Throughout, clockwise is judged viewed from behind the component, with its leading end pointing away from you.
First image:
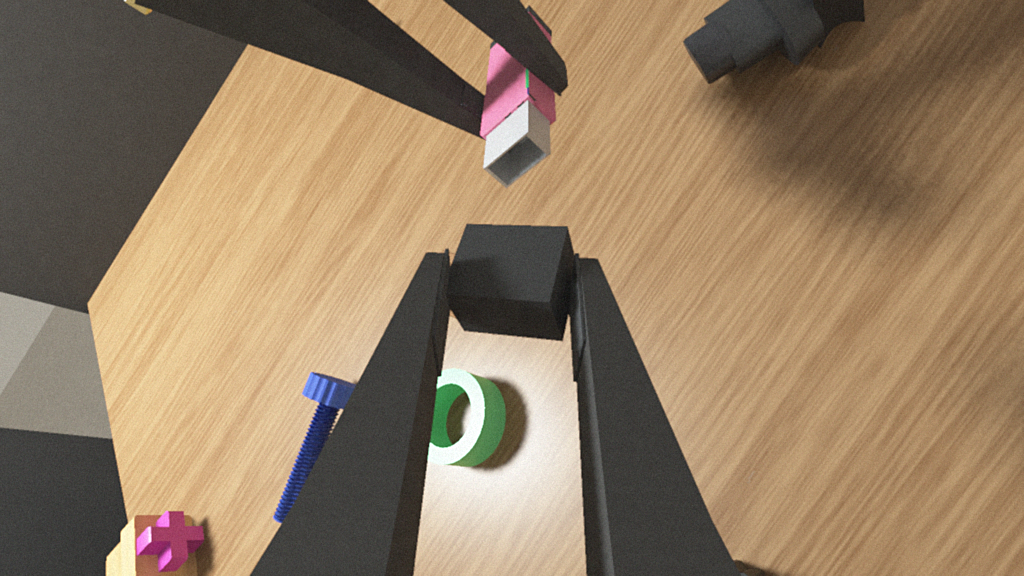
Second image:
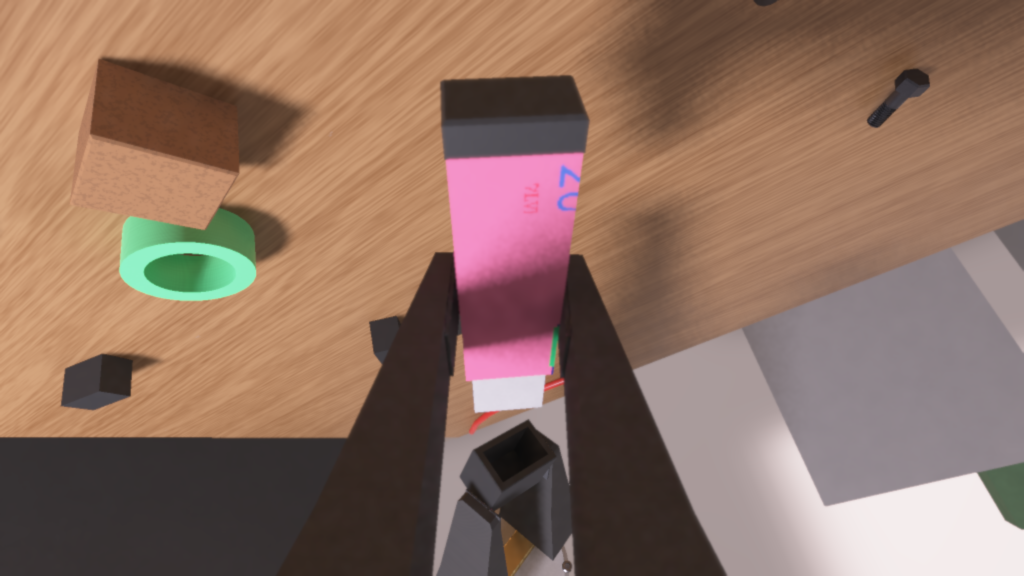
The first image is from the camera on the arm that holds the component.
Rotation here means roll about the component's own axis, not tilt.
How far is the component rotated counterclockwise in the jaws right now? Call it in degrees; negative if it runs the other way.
16

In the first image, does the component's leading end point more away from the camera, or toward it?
Away

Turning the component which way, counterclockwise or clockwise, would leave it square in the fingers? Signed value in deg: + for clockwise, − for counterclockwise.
16
